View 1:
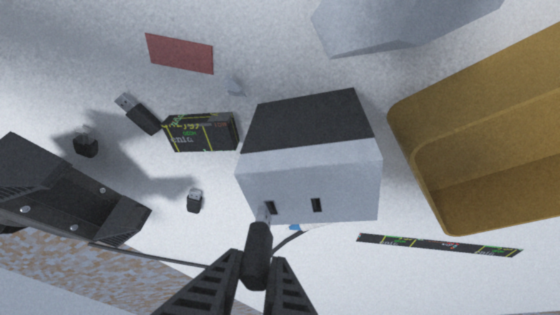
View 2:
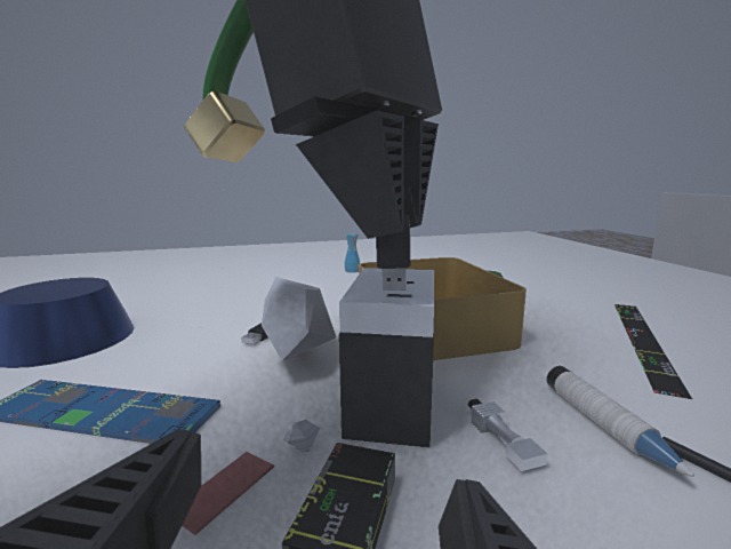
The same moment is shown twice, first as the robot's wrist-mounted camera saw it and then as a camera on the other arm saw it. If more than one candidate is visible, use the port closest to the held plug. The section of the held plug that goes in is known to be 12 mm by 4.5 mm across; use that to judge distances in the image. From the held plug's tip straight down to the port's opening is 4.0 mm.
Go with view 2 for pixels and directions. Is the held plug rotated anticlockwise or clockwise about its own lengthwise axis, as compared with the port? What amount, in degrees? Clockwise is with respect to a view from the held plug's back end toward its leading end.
anticlockwise, 2°
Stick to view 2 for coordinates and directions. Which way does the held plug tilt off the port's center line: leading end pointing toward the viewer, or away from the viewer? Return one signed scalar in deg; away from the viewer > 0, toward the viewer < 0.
-1
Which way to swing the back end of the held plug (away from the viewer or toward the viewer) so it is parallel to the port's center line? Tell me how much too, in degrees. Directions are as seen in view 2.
toward, 1°
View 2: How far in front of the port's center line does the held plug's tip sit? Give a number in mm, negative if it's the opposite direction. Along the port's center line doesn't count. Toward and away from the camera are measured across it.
2.4
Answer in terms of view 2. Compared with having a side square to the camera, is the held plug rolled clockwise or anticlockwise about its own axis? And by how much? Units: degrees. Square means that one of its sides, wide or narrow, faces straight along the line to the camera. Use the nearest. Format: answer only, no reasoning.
clockwise, 4°
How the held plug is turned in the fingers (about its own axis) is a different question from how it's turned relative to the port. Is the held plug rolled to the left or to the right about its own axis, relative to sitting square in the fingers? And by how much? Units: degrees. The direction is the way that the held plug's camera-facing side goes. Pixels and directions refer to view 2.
right, 23°
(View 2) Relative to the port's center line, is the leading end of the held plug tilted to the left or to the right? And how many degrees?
right, 2°
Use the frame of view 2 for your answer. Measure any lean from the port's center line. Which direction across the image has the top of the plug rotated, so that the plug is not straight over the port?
Left
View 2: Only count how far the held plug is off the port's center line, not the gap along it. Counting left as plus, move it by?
-2.5 mm
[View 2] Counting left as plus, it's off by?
2.5 mm
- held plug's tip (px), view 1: (265, 211)
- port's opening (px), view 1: (271, 208)
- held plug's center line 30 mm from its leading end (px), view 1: (255, 265)
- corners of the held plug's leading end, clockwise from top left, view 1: (258, 205), (266, 204), (272, 218), (264, 218)
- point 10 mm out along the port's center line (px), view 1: (269, 223)
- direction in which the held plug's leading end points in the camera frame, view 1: [0.10, -0.61, 0.79]
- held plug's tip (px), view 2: (394, 289)
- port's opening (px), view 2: (399, 295)
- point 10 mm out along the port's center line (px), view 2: (399, 276)
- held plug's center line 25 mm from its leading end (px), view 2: (393, 240)
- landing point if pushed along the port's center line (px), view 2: (394, 297)
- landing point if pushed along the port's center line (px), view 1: (266, 205)
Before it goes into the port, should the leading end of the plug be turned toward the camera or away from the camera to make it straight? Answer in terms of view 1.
toward
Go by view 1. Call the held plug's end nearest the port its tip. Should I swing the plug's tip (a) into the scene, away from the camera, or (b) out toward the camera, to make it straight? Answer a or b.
b
